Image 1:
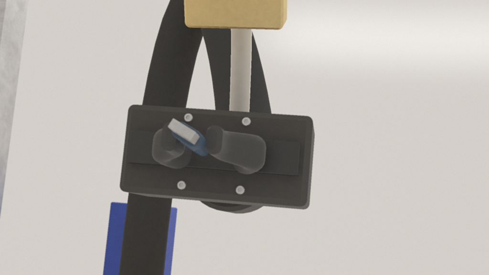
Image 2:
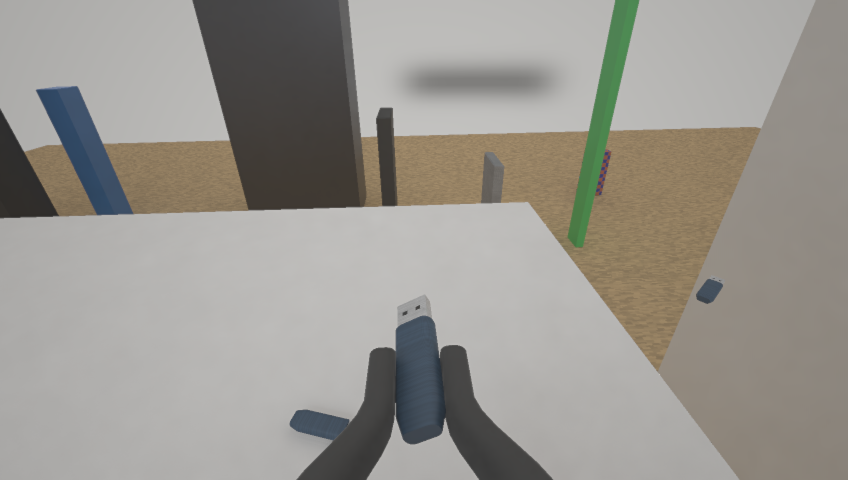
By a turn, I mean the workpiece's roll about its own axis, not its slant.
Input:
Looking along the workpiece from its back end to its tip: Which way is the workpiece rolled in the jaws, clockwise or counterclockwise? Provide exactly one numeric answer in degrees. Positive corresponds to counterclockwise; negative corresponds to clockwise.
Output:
26.9

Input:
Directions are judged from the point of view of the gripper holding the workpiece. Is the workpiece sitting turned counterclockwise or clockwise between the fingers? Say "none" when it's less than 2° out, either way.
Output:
counterclockwise

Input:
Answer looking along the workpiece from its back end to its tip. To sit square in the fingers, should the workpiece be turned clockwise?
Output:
yes
